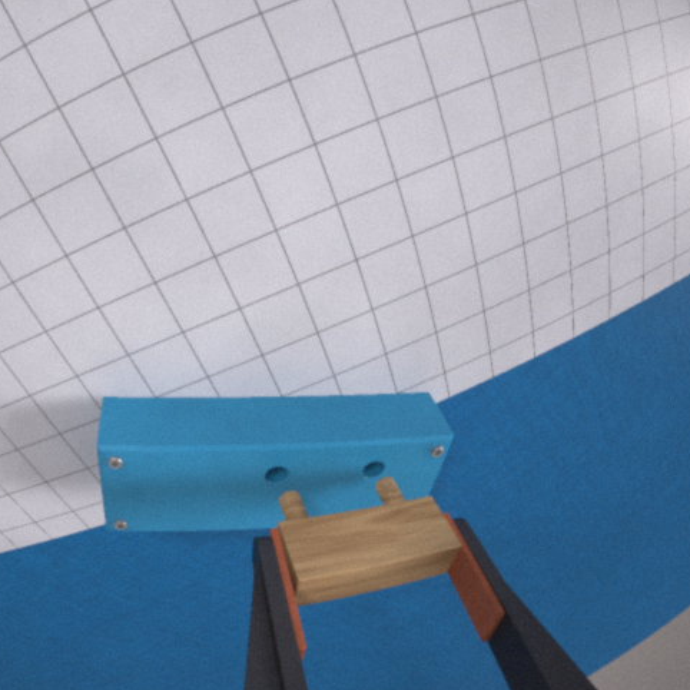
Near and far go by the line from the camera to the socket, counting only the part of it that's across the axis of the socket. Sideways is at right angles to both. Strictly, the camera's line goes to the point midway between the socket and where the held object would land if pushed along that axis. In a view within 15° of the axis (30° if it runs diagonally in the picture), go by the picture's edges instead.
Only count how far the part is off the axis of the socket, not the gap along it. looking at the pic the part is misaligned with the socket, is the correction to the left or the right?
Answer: to the left
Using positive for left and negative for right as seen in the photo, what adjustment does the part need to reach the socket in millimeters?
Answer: +1.8 mm
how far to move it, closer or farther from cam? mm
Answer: closer, 2.6 mm
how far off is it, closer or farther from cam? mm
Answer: farther, 2.6 mm
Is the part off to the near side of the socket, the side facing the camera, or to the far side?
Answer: far
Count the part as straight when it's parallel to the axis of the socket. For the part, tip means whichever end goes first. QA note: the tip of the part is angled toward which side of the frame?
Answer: Left
